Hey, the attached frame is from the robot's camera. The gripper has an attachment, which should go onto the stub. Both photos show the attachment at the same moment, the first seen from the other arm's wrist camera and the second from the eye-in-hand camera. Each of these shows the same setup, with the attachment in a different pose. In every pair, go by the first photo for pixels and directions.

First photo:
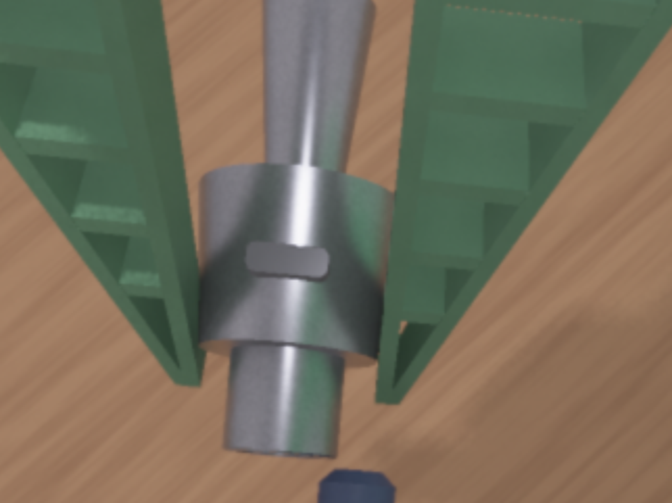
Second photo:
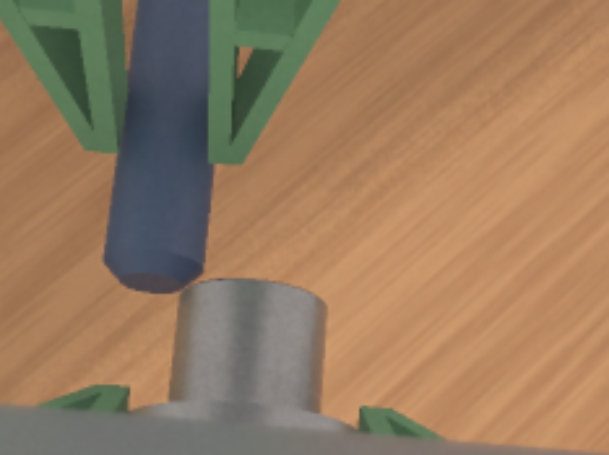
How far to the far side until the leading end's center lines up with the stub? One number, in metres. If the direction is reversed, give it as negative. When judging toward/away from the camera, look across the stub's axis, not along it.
0.0002
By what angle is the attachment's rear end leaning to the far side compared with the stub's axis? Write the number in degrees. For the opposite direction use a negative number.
0
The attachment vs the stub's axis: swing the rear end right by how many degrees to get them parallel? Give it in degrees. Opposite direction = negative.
0
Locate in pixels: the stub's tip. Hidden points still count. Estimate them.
(358, 470)
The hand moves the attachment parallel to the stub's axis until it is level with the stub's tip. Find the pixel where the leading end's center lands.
(279, 463)
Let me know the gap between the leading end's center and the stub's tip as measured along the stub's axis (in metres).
0.0013 m

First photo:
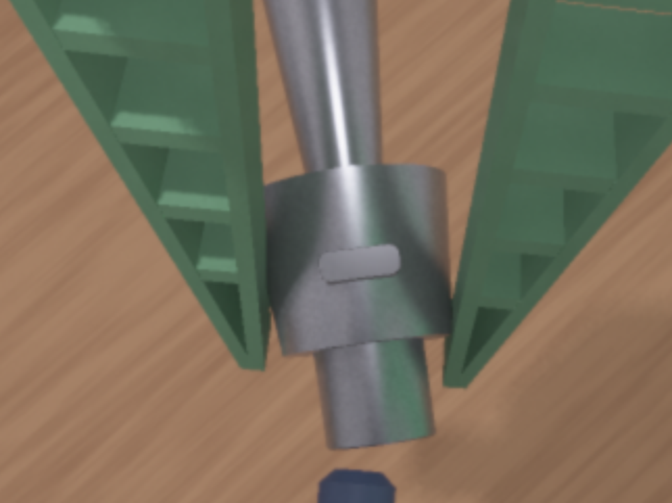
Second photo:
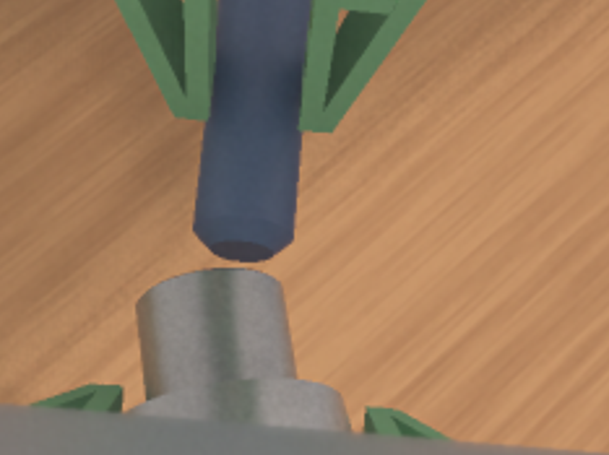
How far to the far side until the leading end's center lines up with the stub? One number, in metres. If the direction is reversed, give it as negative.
-0.0035
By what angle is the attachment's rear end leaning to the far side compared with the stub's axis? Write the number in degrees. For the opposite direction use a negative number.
-7
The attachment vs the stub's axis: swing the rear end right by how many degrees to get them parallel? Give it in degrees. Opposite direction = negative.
13
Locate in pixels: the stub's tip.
(358, 470)
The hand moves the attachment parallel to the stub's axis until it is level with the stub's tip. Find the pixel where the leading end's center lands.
(379, 473)
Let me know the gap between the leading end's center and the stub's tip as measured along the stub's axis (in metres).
0.0045 m

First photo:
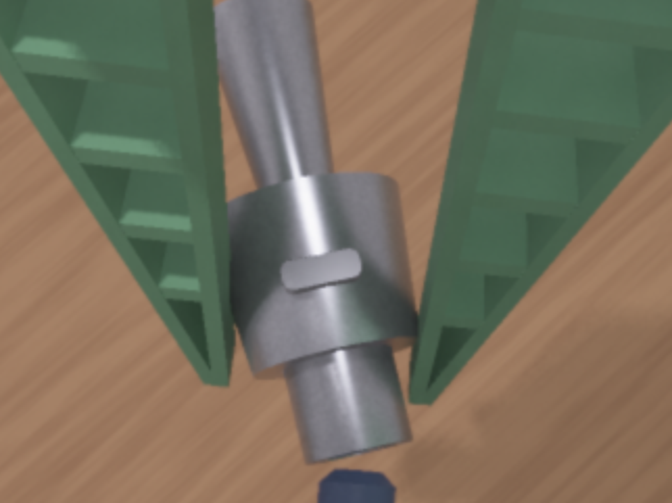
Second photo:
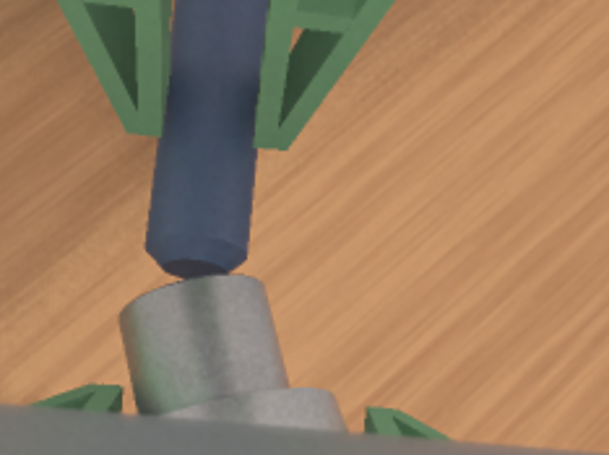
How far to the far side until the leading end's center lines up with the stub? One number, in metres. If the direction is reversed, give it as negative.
-0.0031
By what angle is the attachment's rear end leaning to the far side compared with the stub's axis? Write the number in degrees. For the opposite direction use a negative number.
-1
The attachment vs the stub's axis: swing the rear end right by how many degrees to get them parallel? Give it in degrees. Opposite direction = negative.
18
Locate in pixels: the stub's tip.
(358, 470)
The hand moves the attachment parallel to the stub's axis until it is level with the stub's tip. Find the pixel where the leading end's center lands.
(358, 471)
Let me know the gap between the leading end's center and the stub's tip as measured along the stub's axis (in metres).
0.0025 m
